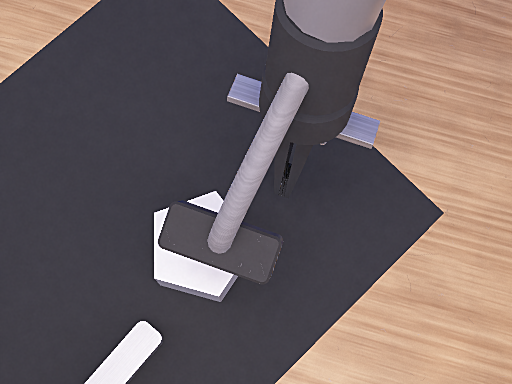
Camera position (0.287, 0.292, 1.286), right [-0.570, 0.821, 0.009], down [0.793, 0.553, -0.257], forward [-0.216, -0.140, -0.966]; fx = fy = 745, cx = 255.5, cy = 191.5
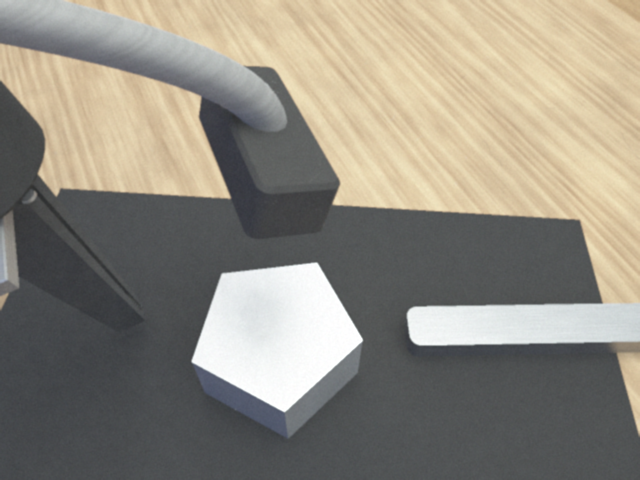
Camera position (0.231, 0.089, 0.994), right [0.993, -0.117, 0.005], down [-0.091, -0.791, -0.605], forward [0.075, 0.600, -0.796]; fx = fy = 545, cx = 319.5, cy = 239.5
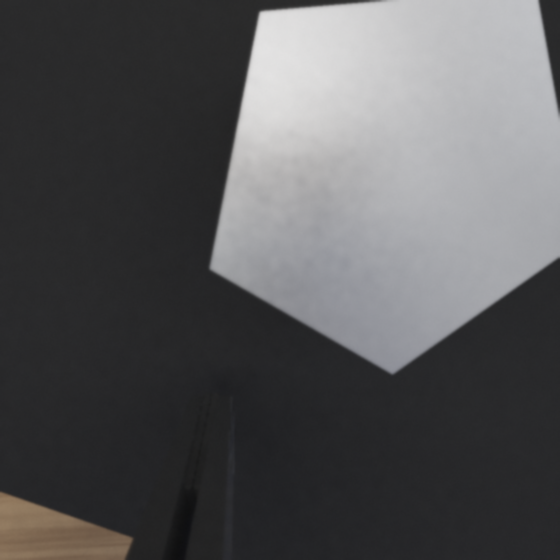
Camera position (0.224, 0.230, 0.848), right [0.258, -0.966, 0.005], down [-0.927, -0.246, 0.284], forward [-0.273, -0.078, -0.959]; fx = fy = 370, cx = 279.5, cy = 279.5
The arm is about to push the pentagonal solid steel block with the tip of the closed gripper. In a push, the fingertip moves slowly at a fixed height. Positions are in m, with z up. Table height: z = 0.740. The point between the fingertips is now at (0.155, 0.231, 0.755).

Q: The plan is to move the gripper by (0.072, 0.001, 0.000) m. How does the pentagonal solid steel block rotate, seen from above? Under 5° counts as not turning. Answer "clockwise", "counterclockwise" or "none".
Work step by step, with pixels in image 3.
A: The push goes from (214, 408) to (274, 156).
In image 3, it goes mostly up.
The center of mass is at (372, 189).
The push's line passes left of the center of mass.
Pushing up, left of the center of mass, turns it clockwise.
Answer: clockwise
